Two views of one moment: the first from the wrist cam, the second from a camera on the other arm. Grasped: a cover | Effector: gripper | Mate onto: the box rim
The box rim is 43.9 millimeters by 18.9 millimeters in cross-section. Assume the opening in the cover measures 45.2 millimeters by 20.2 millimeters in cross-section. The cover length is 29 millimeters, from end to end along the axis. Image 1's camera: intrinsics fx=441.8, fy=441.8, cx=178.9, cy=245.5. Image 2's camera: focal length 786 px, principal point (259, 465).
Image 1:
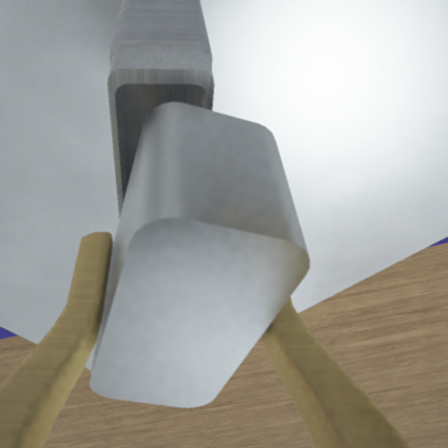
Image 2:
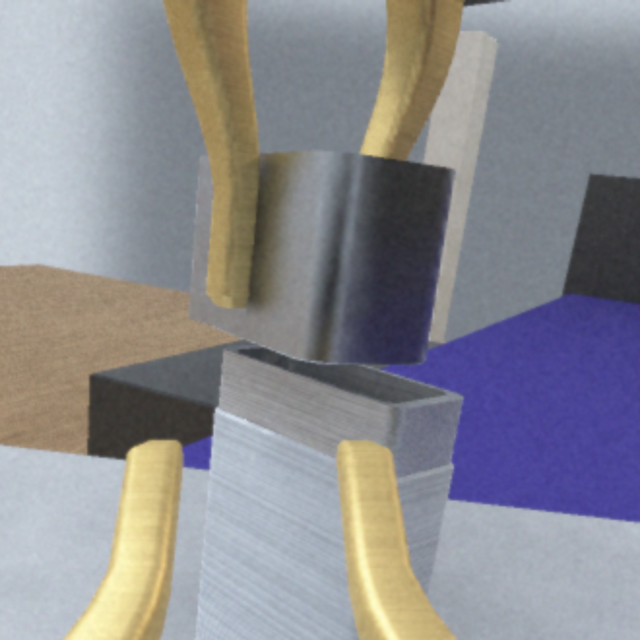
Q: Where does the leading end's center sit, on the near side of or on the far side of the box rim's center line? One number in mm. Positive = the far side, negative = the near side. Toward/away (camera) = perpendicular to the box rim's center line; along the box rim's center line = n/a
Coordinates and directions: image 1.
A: +7
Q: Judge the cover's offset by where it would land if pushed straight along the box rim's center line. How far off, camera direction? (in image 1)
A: 7 mm too far from the camera.
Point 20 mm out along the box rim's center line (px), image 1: (161, 241)
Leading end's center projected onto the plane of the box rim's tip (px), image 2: (292, 363)
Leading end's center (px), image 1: (181, 217)
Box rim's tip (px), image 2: (336, 370)
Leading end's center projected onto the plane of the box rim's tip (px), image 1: (180, 203)
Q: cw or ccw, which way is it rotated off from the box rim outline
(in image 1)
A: cw
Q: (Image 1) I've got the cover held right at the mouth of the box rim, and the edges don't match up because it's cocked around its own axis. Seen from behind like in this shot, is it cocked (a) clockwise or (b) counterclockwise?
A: a
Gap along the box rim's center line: 5 mm
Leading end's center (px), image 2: (295, 337)
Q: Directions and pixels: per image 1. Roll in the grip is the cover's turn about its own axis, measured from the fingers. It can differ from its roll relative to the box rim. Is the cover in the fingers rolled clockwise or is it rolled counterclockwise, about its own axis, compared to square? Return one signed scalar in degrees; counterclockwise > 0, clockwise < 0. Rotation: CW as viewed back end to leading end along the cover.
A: -16
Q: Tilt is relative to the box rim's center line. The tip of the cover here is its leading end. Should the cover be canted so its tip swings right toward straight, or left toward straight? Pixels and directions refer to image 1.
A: Left
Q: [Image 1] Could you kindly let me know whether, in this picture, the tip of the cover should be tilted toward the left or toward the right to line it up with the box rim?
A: The tip should be tilted toward the left.
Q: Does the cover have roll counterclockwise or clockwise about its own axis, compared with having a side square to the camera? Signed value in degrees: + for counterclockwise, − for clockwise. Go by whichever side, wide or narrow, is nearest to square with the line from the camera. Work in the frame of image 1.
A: -16
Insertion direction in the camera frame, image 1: [-0.03, -0.68, 0.73]
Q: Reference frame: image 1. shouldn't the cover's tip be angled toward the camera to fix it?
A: no
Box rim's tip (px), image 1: (161, 176)
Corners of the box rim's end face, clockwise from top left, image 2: (217, 347), (289, 341), (470, 397), (399, 409)
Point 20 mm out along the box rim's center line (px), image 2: (352, 255)
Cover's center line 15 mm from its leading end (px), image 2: (305, 251)
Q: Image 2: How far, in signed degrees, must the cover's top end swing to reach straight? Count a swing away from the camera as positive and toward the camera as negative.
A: -3°
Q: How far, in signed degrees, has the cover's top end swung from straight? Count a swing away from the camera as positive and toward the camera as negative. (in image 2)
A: +3°
